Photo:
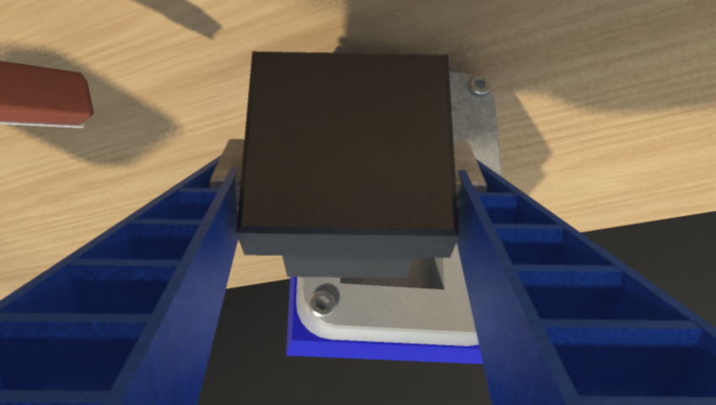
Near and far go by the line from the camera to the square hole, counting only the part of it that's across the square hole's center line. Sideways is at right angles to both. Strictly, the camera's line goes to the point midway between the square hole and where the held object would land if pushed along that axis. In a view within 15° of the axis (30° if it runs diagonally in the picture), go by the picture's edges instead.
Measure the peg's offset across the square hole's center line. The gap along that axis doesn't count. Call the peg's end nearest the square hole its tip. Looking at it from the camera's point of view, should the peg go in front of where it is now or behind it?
behind
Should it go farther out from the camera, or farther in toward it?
Farther out from the camera, 11 mm.
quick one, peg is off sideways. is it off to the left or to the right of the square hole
to the left
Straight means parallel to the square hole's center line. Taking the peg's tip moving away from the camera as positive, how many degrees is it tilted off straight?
4°
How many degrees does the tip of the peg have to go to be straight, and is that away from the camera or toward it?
4°, toward the camera
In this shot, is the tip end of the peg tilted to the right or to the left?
It's tilted to the right.
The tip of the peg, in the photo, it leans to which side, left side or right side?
right
